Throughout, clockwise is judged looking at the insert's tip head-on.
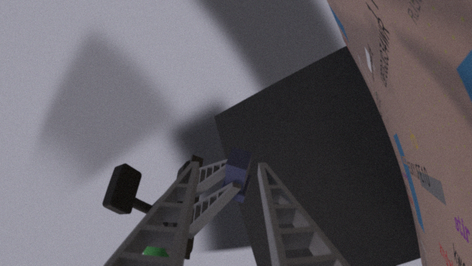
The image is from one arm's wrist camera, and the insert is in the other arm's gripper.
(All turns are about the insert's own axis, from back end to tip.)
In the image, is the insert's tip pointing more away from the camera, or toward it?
Toward
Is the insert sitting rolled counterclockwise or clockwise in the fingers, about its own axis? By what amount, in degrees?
15° clockwise
